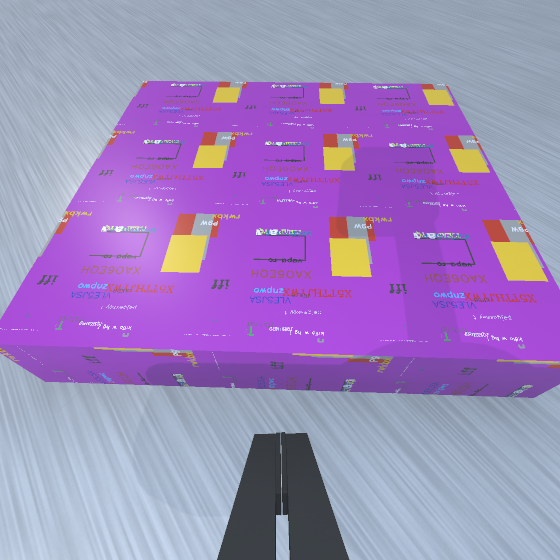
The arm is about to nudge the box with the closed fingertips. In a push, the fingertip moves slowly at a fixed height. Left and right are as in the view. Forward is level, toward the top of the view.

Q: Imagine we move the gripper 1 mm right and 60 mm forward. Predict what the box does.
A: It slides along with almost no turn.
